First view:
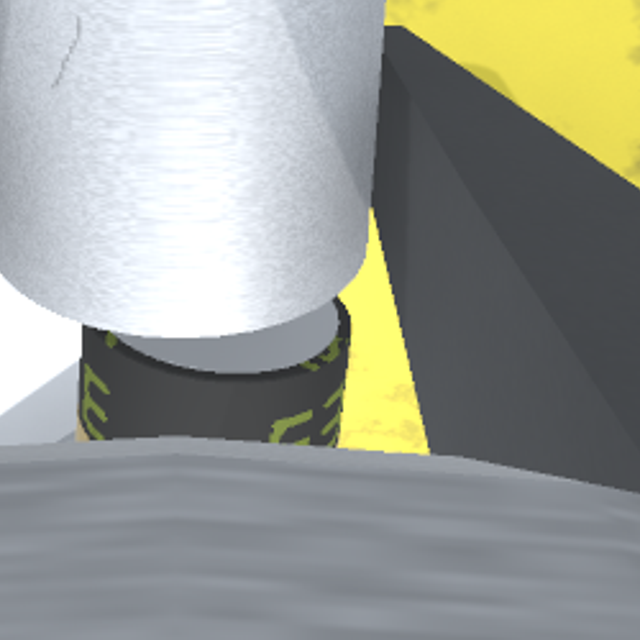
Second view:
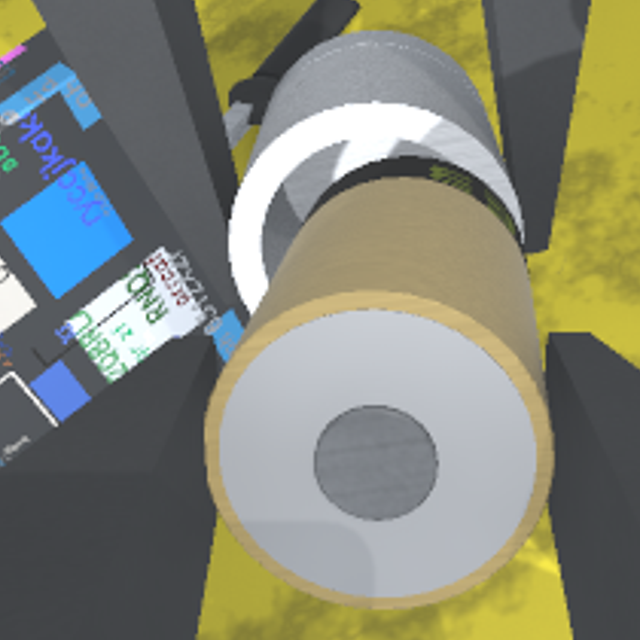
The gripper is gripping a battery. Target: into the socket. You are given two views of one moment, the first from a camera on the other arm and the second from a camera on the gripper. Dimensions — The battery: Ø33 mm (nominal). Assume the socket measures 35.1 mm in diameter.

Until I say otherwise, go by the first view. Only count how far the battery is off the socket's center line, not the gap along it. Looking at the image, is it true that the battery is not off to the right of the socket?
No

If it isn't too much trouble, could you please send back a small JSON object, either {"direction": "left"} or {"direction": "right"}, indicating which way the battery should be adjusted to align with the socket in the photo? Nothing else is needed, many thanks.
{"direction": "left"}

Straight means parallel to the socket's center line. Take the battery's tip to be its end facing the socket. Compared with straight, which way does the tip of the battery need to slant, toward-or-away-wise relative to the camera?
Toward the camera

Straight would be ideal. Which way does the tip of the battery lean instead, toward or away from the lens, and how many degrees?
Away from the lens, 5.6°

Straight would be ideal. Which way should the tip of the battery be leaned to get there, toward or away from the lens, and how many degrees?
Toward the lens, 5.6°

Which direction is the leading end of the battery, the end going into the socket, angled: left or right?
right

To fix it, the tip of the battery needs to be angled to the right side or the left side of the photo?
It needs to be angled to the left side.

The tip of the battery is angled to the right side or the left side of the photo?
It is angled to the right side.
